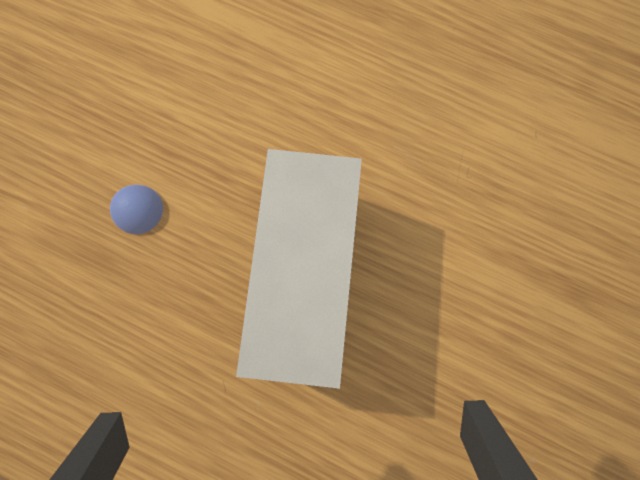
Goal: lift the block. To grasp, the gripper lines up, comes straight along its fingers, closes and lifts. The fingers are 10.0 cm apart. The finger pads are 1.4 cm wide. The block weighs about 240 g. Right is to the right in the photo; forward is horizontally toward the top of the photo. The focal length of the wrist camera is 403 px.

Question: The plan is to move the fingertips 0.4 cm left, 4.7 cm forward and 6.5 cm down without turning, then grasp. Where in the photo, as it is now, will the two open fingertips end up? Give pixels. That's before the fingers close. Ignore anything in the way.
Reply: (189, 284) and (399, 278)

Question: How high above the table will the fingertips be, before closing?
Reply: 4.5 cm

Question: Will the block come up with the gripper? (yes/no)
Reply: yes

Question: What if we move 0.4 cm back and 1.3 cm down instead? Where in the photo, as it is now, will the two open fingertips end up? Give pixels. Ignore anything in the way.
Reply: (144, 431) and (450, 421)

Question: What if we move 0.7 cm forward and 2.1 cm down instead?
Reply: (155, 392) and (440, 383)
